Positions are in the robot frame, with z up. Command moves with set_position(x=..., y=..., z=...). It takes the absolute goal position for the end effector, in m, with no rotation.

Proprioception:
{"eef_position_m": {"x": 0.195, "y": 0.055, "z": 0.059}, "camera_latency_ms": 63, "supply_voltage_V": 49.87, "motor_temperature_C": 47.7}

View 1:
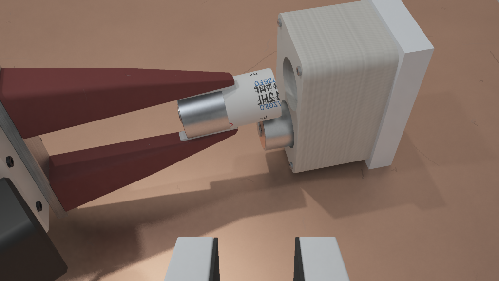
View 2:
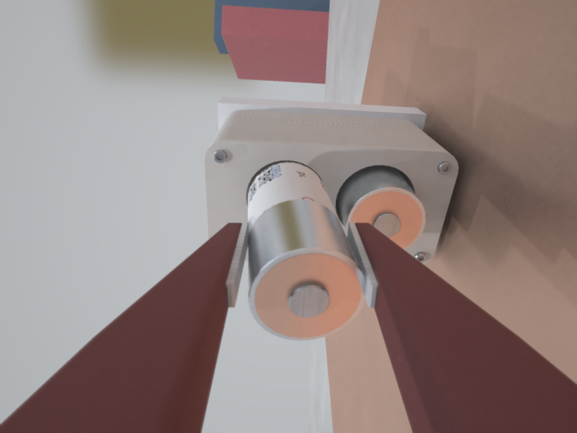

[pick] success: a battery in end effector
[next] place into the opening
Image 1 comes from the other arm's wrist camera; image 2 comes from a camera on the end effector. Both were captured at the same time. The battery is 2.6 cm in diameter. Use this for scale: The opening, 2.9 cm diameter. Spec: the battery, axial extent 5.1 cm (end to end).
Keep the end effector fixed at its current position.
set_position(x=0.195, y=0.055, z=0.059)
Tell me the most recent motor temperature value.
47.7 C
